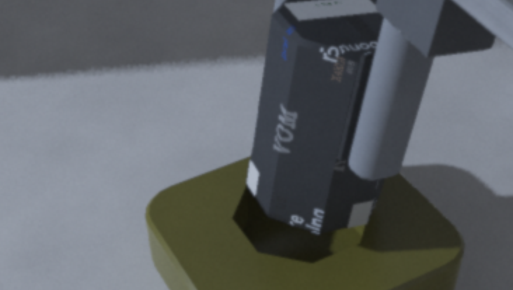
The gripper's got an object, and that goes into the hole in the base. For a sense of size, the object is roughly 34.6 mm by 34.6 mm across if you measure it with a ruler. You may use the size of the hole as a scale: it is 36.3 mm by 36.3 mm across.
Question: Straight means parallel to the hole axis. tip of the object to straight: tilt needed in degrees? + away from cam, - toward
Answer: +5°
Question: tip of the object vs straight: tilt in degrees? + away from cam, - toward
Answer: -5°
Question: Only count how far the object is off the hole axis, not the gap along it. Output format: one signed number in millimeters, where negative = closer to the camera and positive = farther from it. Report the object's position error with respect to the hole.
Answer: 3
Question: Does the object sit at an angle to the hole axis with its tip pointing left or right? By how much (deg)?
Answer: 7 degrees left
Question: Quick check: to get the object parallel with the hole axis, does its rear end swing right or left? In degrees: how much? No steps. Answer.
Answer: 7 degrees left
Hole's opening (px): (301, 212)
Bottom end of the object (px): (313, 192)
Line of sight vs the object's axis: 52 degrees
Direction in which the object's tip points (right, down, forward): [-0.10, 0.74, 0.67]
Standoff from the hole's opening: 5 mm
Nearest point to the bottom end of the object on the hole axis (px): (301, 198)
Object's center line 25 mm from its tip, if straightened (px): (316, 121)
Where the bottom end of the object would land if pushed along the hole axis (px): (312, 206)
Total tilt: 9 degrees
